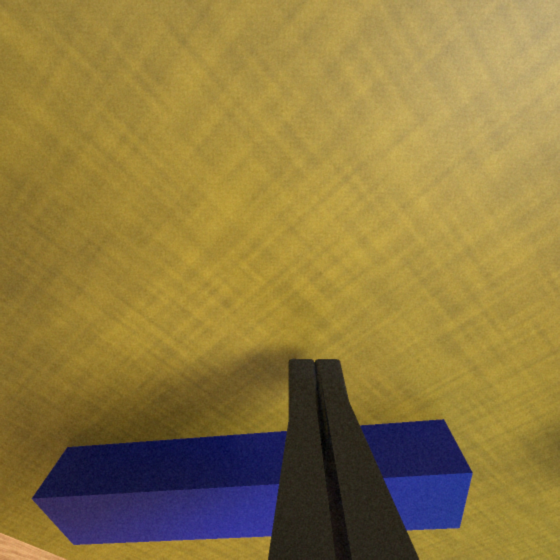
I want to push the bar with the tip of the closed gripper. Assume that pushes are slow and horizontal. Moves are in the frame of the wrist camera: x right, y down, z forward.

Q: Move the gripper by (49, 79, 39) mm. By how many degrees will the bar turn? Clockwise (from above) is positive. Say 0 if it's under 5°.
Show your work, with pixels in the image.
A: The push goes from (313, 376) to (400, 507).
In the image, it goes mostly down.
The center of mass is at (250, 484).
The push's line passes right of the center of mass.
Pushing down, right of the center of mass, turns it clockwise.
Answer: 27

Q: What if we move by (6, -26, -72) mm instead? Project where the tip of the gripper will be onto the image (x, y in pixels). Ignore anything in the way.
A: (413, 357)

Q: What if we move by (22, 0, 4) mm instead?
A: (367, 372)

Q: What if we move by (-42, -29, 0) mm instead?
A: (204, 301)
